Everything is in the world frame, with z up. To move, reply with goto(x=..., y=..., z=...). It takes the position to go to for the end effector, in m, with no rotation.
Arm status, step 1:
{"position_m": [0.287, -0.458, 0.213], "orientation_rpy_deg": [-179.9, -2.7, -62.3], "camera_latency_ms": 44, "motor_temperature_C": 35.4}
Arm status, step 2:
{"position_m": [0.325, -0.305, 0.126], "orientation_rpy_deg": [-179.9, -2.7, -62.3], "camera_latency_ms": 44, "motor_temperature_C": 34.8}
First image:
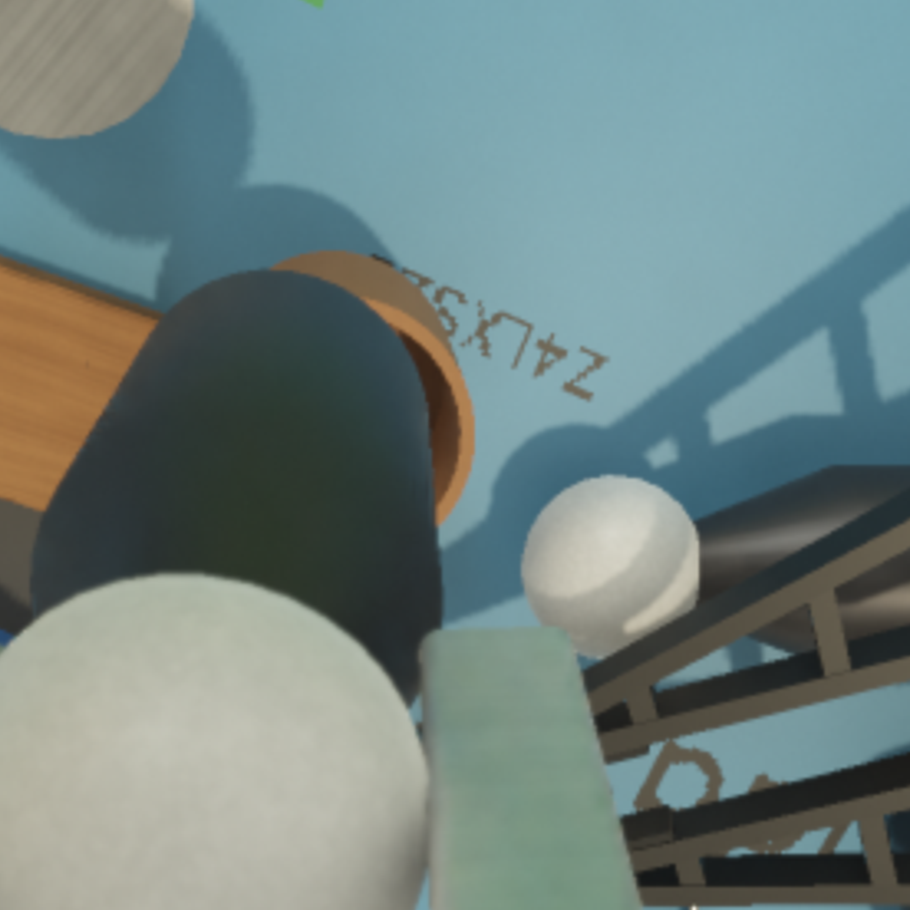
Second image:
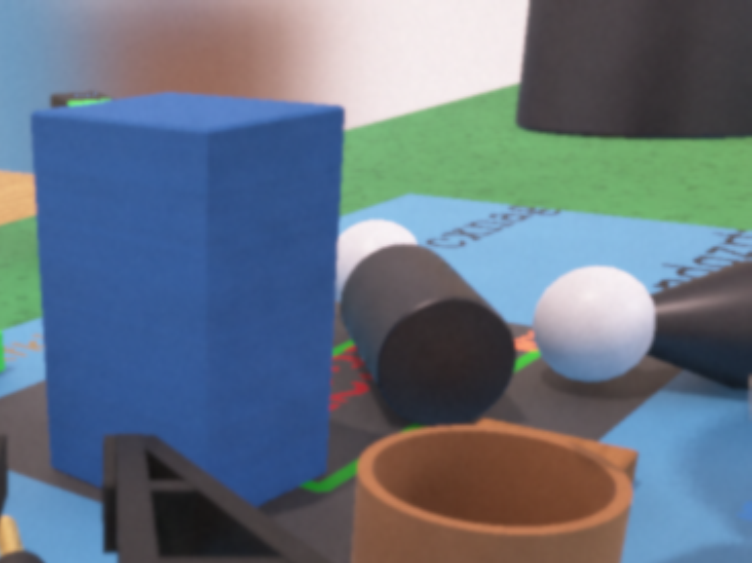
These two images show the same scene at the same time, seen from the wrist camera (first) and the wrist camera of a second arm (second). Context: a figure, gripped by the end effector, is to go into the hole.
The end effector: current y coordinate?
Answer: -0.305

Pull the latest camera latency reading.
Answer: 44 ms

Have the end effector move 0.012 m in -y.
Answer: goto(x=0.325, y=-0.317, z=0.126)
